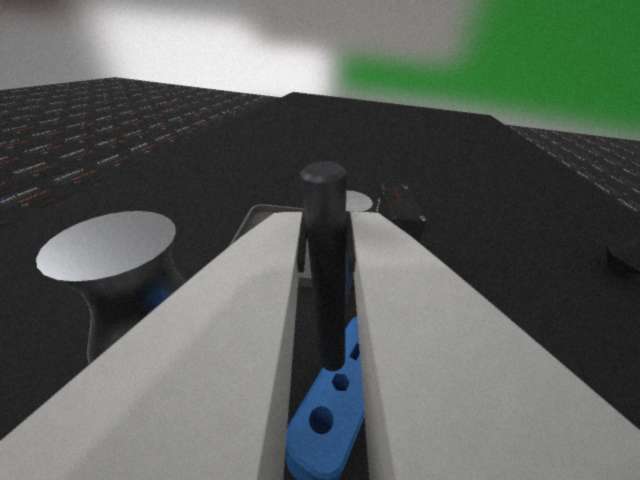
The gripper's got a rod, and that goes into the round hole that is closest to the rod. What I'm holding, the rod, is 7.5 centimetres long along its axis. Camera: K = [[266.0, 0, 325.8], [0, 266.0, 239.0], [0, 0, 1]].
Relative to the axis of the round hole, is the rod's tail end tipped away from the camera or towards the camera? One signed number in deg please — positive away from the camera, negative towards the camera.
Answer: -2
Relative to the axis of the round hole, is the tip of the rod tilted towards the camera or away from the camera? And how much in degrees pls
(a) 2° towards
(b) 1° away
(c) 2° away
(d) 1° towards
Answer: c
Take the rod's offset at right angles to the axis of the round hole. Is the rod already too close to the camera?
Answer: No
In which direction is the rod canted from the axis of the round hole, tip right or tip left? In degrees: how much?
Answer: Right, 6°
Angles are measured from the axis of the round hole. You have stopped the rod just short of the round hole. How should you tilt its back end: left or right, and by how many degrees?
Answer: Right, 6°
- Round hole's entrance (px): [321, 419]
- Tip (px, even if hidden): [332, 360]
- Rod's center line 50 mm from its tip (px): [327, 261]
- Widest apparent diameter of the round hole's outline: 28 px
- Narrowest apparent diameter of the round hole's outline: 25 px
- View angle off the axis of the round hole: 19°
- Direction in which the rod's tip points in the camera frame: [0.04, 0.79, 0.61]
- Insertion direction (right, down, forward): [-0.08, 0.80, 0.60]
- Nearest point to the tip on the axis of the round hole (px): [329, 372]
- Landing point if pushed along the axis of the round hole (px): [324, 408]
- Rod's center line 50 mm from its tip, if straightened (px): [350, 259]
